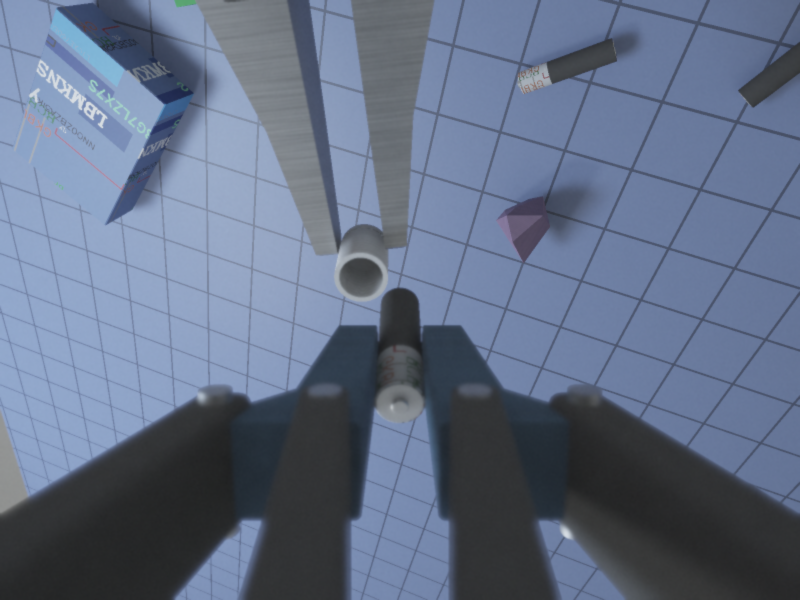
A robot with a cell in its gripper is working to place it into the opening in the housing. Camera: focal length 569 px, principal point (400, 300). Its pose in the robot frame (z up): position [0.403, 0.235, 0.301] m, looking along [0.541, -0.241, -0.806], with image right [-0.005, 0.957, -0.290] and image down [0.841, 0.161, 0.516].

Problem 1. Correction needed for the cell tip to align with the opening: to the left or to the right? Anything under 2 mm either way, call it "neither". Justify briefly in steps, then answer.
Tip at (399, 304), opening at (361, 277)
Gap along the axis ≈ 16.9 mm
Pushed straight in, it lands at (399, 277)
Its miss has a component of 38.3 px to the right
Scale that way ≈ 3.35 px/mm
Offset = 38.3 / 3.35 = 11.4 mm
=> left

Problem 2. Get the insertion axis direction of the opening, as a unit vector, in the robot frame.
[0.10, -0.30, -0.95]

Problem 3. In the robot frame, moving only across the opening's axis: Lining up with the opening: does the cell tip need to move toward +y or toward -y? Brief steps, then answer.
Move to the right ≈ -11.4 mm, along [0.06, 0.95, -0.29]
Move further from the camera ≈ 0.6 mm, along [0.99, -0.02, 0.11]
y: -11.4 × 0.95 + 0.6 × -0.02 = -10.8 mm
=> -y

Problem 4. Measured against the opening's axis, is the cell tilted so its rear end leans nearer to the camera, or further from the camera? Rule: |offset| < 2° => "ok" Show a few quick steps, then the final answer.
Tip at (399, 304)
30 mm back along its center line: (399, 365)
If it were straight, that would be at (401, 365)
The difference has a component of 0.0 px further from the camera
At about 3.72 px/mm, that's 0.0 / 3.72 = 0.0 mm
Its rear end leans asin(0.0 / 30) = 0° that way
=> ok

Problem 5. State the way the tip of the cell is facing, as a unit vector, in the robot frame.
[0.10, -0.29, -0.95]

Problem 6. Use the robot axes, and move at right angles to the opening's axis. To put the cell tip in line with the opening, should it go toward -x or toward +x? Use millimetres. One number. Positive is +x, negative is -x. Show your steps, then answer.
Move to the right ≈ -11.4 mm, along [0.06, 0.95, -0.29]
Move further from the camera ≈ 0.6 mm, along [0.99, -0.02, 0.11]
x: -11.4 × 0.06 + 0.6 × 0.99 = -0.1 mm
=> -0.1

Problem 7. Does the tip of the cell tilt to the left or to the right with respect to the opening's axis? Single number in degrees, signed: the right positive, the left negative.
1

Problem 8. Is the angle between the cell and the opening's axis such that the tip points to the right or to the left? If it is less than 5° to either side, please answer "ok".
ok

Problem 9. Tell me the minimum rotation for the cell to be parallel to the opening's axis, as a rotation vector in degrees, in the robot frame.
[-1, 0, 0]

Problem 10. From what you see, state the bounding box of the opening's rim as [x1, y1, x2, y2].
[338, 257, 383, 297]

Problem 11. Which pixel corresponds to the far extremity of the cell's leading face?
(398, 320)

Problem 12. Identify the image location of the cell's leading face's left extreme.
(381, 303)

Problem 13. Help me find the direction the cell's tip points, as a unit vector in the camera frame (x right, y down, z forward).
[0.00, -0.46, 0.89]

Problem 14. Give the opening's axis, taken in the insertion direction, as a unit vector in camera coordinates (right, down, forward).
[-0.01, -0.46, 0.89]

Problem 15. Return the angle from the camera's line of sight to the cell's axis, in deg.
28
